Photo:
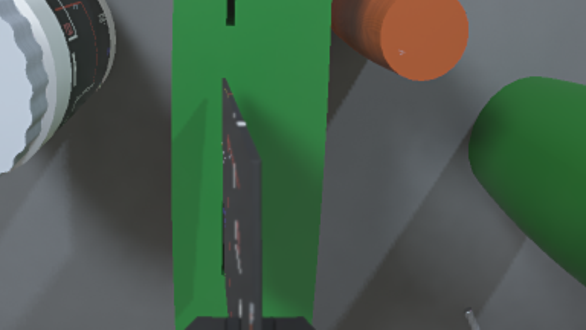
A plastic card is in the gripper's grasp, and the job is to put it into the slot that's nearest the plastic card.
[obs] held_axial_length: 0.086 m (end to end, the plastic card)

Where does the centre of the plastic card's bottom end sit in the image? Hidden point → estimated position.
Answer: (224, 185)

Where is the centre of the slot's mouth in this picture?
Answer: (226, 191)

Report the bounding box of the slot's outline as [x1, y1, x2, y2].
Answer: [221, 94, 232, 274]

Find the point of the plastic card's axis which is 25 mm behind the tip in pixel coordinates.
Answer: (229, 218)

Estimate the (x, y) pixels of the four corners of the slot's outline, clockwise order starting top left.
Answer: (224, 94), (232, 94), (229, 274), (221, 274)

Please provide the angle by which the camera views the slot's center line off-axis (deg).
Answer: 25

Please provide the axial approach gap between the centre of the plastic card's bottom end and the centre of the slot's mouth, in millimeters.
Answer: 10.2

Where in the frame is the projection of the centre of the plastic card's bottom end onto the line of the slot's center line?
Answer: (226, 208)

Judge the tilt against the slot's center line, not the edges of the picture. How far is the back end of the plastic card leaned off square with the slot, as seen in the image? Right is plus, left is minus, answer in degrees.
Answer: 2°

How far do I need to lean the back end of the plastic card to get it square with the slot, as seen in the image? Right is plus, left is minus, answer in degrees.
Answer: -2°

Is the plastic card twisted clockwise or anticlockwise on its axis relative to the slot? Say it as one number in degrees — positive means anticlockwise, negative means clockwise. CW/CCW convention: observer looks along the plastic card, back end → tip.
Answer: 1

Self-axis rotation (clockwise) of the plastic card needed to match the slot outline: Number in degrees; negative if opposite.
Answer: 1

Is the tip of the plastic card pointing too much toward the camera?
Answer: No

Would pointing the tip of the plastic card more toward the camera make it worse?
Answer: No

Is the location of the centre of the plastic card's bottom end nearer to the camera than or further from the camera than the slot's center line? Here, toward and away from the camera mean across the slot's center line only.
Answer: nearer

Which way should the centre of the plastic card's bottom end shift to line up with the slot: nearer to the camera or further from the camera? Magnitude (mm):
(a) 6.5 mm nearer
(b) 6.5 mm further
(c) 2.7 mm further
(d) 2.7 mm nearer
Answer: b

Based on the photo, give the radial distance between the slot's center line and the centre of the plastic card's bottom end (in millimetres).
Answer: 6.5
